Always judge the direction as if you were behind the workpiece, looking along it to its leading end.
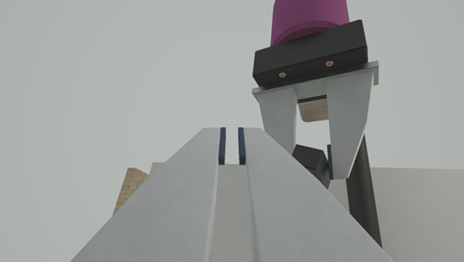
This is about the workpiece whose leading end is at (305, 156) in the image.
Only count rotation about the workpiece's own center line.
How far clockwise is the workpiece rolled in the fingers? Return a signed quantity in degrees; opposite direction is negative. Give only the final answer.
-20
